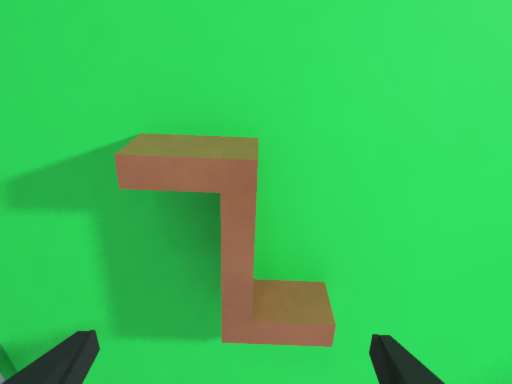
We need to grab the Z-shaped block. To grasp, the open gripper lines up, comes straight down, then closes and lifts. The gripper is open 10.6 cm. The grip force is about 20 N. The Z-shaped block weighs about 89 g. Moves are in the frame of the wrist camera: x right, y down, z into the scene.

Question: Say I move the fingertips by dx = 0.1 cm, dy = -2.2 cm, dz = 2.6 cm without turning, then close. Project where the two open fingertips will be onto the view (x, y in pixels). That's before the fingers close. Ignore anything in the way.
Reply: (125, 268) and (353, 271)

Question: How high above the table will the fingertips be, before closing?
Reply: 3.6 cm

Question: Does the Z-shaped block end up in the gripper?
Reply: No.

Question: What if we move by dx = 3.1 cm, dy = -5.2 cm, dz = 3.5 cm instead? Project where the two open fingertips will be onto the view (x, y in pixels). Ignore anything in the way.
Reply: (193, 203) and (409, 205)

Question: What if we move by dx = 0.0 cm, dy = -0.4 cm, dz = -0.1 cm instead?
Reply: (96, 330) and (371, 333)

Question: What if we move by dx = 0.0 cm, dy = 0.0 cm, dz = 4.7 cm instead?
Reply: (139, 301) and (341, 303)

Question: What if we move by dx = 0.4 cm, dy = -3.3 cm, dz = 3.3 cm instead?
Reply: (137, 242) and (355, 244)

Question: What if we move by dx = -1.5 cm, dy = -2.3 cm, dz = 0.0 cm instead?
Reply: (61, 280) and (332, 283)

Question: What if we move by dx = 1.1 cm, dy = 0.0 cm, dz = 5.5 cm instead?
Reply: (163, 296) and (355, 298)
